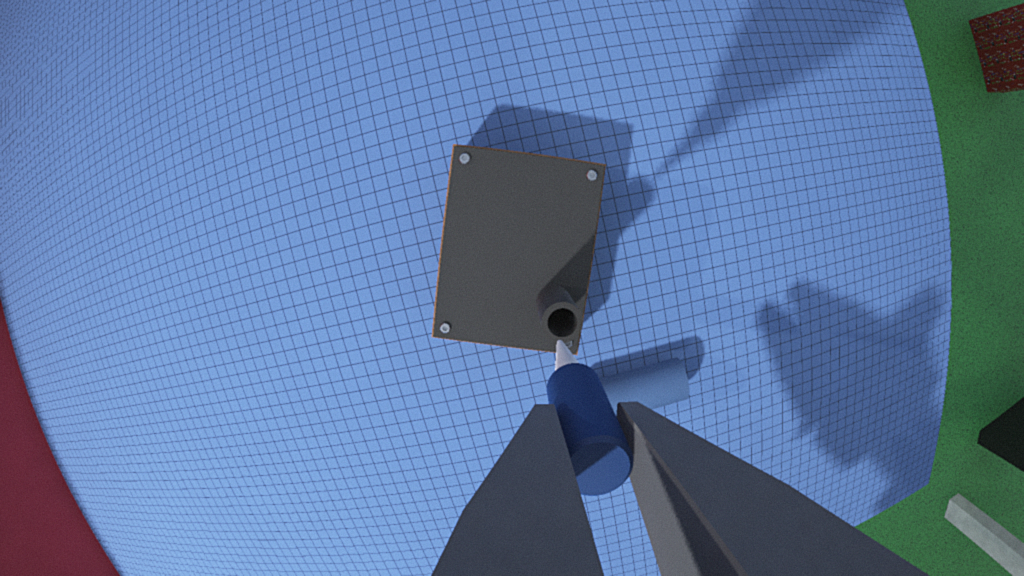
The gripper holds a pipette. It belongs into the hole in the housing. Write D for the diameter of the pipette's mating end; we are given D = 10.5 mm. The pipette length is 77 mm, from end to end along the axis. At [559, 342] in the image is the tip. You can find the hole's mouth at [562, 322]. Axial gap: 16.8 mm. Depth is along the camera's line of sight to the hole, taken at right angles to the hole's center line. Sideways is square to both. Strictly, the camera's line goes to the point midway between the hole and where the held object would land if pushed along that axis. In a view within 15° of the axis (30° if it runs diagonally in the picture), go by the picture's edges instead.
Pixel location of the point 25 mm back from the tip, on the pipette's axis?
[568, 370]
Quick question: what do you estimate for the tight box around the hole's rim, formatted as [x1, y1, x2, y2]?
[547, 308, 577, 337]
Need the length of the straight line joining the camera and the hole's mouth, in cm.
17.7 cm
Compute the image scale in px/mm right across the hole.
2.6
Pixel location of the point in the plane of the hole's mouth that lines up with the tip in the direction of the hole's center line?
[555, 330]
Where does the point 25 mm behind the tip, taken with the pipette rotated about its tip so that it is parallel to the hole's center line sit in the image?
[568, 367]
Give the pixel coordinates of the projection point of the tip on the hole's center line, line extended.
[567, 334]
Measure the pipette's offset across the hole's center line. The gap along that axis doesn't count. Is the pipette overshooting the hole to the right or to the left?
left
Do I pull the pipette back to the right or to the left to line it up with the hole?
right
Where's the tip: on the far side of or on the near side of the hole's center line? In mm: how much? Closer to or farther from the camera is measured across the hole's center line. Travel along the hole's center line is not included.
1.8 mm to the far side
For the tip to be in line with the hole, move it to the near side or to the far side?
near side
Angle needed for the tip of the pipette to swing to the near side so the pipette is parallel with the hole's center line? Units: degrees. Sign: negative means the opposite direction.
-2
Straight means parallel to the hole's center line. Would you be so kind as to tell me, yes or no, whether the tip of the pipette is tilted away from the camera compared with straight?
No
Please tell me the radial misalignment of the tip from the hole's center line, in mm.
3.9
